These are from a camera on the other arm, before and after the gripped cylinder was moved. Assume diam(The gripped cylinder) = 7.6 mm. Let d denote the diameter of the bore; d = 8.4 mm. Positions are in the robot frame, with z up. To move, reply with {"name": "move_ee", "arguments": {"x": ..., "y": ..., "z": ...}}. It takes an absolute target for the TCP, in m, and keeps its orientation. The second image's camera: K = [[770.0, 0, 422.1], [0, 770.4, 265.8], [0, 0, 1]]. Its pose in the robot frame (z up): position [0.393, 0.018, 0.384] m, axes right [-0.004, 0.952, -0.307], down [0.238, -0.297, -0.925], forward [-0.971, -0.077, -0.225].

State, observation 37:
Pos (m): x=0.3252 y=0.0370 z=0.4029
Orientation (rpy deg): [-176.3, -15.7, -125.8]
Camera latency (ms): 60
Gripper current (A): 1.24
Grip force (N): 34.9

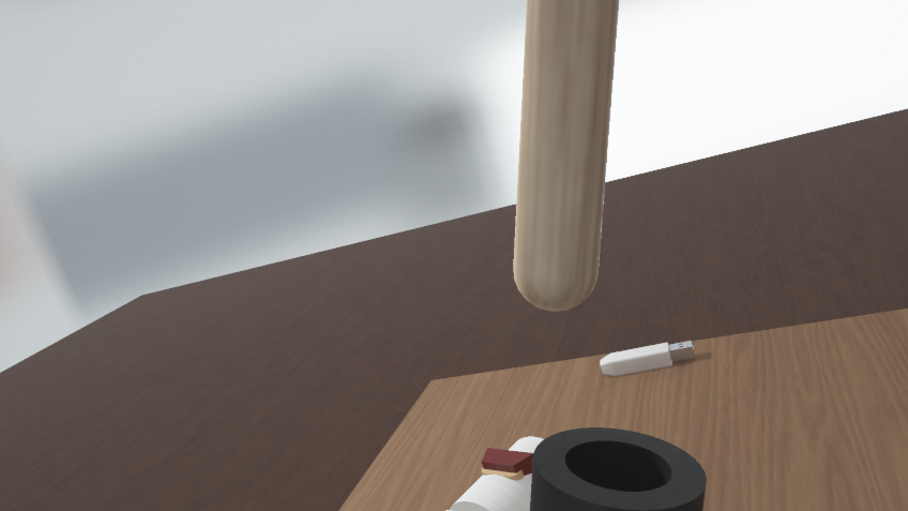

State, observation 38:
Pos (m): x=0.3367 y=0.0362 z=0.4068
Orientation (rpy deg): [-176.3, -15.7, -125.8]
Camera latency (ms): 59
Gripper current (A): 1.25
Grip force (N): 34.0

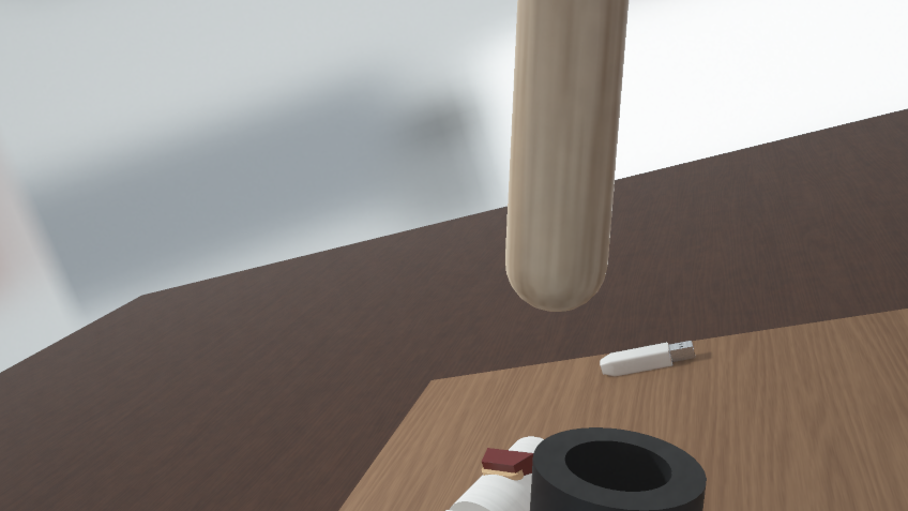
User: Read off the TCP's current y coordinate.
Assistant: 0.0362 m
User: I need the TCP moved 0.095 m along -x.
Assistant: {"name": "move_ee", "arguments": {"x": 0.2417, "y": 0.0362, "z": 0.4068}}
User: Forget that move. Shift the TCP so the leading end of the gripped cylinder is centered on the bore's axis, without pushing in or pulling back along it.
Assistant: {"name": "move_ee", "arguments": {"x": 0.3364, "y": 0.0419, "z": 0.4048}}
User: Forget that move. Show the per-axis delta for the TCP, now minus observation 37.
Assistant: x=0.0115 y=-0.0008 z=0.0039
